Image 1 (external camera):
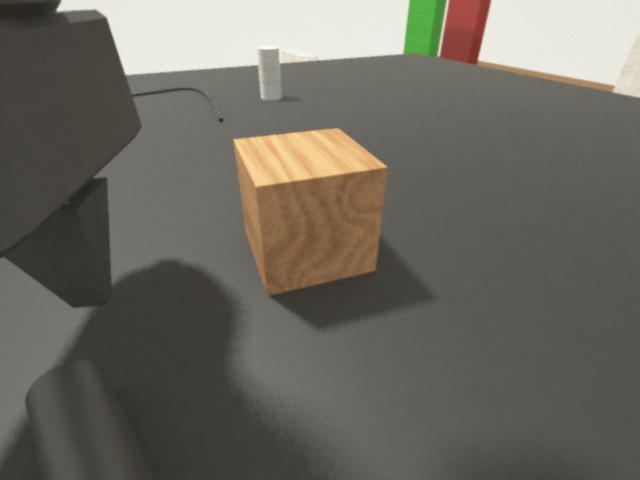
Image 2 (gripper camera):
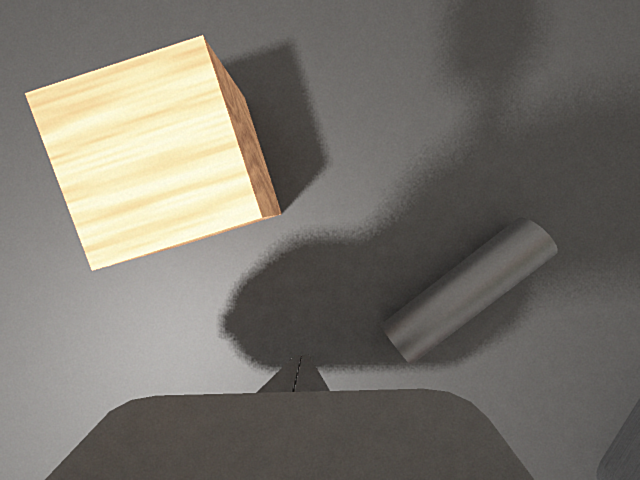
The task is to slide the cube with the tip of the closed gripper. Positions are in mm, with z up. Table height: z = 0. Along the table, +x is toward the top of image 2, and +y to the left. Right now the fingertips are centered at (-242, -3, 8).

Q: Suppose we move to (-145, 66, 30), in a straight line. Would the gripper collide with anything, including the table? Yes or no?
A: Yes
